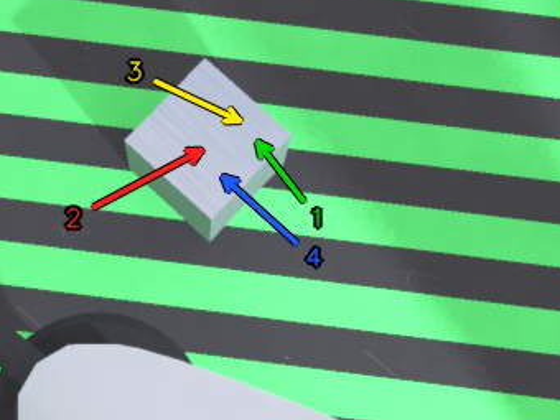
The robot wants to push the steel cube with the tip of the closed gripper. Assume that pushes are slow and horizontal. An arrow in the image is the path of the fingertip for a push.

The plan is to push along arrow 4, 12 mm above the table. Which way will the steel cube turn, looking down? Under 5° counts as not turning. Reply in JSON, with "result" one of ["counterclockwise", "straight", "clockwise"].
{"result": "straight"}
